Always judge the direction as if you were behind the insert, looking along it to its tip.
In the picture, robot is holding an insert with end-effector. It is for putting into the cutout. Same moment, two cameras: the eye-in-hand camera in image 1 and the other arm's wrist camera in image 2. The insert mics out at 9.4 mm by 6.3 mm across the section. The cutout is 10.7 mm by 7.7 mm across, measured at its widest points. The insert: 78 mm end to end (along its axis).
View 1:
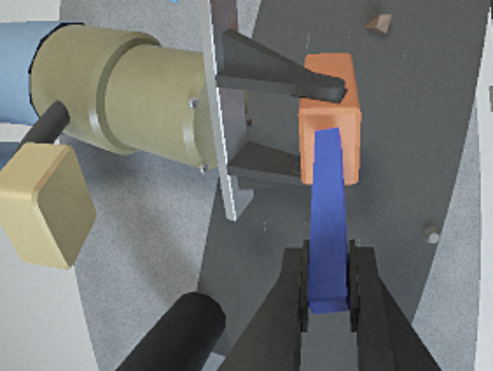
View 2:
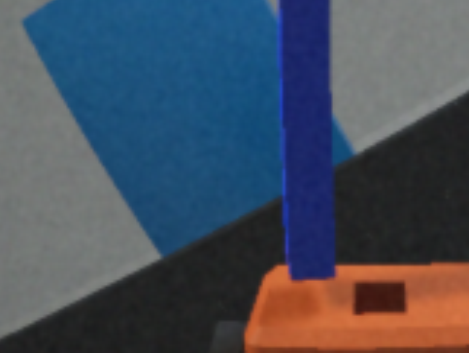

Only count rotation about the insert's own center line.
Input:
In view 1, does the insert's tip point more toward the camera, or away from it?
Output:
away
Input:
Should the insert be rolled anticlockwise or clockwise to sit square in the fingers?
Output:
clockwise
